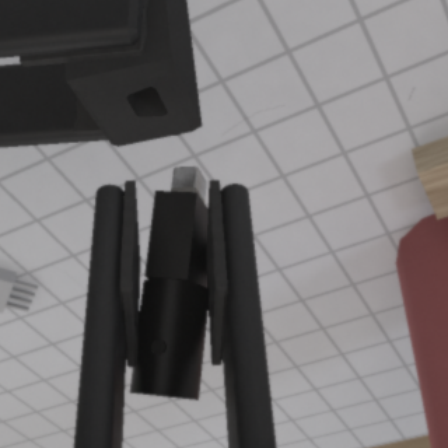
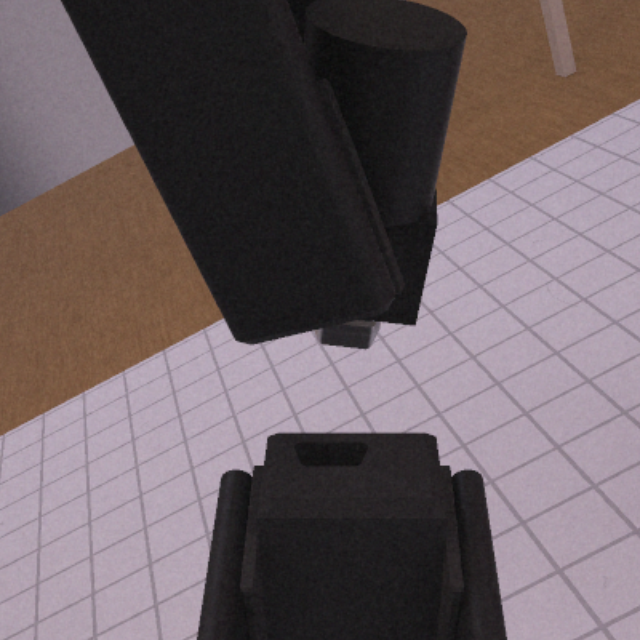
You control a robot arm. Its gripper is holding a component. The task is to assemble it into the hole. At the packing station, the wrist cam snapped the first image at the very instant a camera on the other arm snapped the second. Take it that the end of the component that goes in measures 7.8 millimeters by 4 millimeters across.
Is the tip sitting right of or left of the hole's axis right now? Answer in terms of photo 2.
Right

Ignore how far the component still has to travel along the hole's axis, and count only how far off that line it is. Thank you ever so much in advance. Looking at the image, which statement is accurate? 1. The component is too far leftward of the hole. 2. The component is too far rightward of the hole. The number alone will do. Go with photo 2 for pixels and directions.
2

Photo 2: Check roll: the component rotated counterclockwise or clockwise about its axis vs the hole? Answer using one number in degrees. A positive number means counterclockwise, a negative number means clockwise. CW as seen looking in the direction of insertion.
-2

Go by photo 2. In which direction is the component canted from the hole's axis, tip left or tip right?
Left

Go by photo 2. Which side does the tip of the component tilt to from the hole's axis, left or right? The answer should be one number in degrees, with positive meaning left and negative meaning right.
+6

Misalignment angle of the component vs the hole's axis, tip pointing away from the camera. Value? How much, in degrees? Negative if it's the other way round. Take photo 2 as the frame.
+14

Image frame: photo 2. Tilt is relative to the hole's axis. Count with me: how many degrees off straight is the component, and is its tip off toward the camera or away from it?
14 degrees, away from the camera.

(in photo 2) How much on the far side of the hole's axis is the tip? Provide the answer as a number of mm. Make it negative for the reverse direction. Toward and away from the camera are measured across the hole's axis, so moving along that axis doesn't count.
+5.3

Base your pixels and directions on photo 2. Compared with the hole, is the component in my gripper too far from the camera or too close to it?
It's too far from the camera.
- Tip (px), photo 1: (190, 173)
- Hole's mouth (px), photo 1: (146, 103)
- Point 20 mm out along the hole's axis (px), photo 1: (157, 221)
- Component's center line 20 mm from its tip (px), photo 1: (175, 304)
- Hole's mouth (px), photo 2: (331, 454)
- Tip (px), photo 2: (344, 335)
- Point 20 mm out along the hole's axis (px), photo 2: (328, 292)
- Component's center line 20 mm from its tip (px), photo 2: (366, 170)
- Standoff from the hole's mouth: 12.5 mm
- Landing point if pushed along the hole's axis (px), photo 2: (345, 429)
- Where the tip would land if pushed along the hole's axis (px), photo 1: (182, 102)
